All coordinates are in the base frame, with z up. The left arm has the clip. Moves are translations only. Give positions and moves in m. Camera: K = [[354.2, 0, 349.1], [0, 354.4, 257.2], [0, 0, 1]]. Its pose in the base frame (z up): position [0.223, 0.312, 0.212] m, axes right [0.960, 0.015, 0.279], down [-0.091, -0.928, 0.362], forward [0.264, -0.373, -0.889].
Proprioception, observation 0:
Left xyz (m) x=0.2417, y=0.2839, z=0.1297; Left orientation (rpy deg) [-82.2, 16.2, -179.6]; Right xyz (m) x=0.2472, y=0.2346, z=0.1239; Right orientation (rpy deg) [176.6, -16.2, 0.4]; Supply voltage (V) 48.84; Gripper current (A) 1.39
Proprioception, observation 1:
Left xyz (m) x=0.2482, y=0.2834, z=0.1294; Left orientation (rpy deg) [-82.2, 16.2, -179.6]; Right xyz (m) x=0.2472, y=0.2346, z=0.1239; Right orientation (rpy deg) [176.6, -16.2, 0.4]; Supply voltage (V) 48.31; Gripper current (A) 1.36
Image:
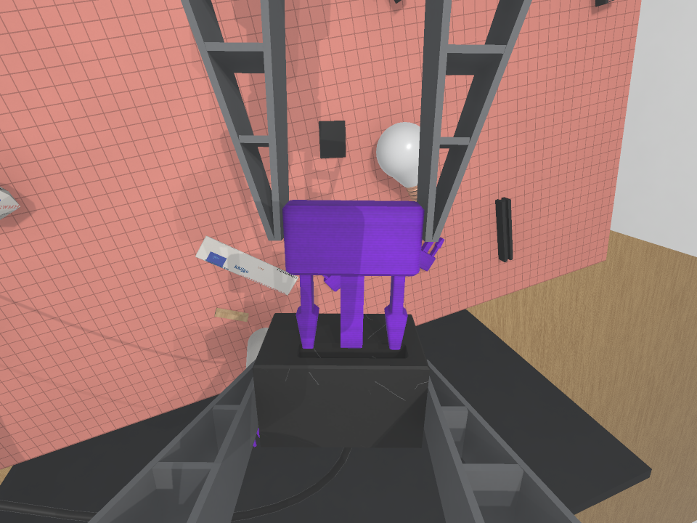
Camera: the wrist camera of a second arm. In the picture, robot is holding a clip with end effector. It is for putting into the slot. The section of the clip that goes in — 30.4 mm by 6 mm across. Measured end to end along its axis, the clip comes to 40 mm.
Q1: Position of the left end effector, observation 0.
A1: x=0.2417, y=0.2839, z=0.1297
